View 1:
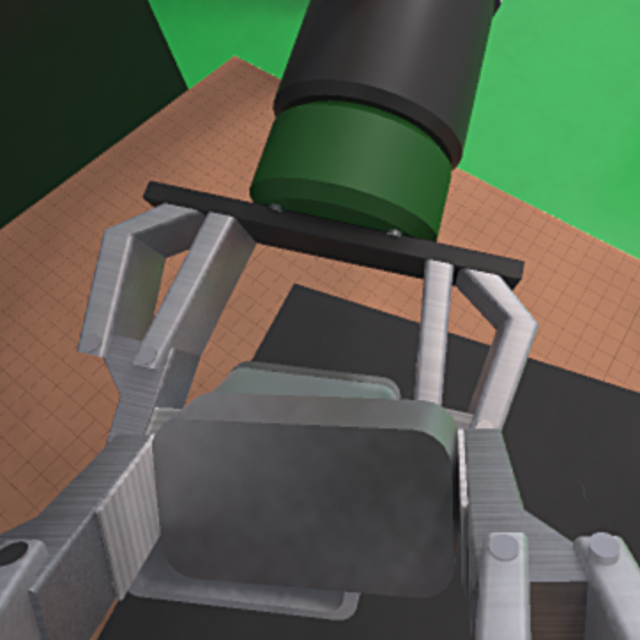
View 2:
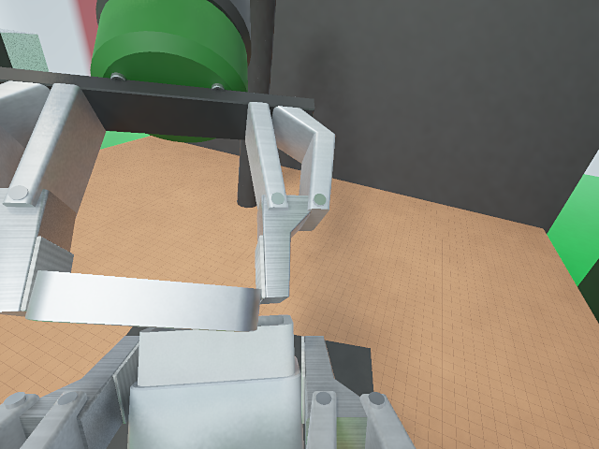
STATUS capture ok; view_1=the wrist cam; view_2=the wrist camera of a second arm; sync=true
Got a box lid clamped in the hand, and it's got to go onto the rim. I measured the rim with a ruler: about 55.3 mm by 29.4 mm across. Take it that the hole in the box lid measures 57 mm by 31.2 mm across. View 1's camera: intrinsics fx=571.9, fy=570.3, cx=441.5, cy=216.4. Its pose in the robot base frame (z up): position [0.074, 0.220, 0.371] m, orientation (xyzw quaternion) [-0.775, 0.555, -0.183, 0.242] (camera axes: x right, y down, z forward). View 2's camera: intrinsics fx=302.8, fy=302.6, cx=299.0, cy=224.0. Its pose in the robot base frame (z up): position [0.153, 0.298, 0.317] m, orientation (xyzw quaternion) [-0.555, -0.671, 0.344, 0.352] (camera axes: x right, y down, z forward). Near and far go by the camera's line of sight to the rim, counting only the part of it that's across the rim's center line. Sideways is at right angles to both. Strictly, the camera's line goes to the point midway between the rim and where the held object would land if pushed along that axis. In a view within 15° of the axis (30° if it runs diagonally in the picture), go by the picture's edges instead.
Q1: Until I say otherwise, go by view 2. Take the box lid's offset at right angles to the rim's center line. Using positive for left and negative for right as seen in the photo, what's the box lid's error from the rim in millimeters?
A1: +21.8 mm
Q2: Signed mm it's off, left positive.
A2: 21.8 mm
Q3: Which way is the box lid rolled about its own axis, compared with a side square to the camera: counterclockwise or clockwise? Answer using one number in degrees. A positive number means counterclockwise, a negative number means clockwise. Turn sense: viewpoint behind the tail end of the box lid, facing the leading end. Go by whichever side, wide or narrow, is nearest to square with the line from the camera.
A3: -10
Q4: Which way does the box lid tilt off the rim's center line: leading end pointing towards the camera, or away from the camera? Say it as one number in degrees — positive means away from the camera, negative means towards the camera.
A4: -1
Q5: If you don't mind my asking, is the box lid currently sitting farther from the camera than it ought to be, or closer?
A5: closer
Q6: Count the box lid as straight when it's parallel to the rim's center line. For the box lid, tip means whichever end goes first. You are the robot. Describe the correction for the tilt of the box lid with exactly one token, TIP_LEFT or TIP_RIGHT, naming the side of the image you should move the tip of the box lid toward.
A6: TIP_RIGHT
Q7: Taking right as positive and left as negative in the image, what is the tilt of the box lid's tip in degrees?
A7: -8°
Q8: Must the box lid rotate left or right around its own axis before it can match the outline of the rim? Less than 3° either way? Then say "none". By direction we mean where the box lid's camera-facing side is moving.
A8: left
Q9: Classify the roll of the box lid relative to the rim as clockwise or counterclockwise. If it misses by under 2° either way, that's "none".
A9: counterclockwise
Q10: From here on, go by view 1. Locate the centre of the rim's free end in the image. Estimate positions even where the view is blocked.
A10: (244, 550)
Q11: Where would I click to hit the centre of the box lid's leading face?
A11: (320, 471)
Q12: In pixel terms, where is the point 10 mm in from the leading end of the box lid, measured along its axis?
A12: (303, 500)
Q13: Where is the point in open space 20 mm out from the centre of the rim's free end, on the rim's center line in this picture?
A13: (209, 620)
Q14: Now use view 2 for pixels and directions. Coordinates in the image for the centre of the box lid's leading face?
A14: (158, 320)
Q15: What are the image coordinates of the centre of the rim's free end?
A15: (223, 322)
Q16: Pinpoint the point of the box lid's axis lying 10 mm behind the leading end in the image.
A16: (164, 288)
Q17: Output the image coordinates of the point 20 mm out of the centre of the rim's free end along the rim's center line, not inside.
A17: (223, 272)
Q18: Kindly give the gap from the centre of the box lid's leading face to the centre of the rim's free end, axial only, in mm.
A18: 5.0 mm
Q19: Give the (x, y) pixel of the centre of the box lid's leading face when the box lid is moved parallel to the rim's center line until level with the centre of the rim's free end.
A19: (158, 336)
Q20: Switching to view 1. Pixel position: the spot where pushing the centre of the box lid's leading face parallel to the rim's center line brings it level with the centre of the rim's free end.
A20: (325, 459)
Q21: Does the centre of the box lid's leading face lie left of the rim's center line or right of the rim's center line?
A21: right
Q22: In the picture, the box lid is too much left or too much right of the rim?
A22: Too much right
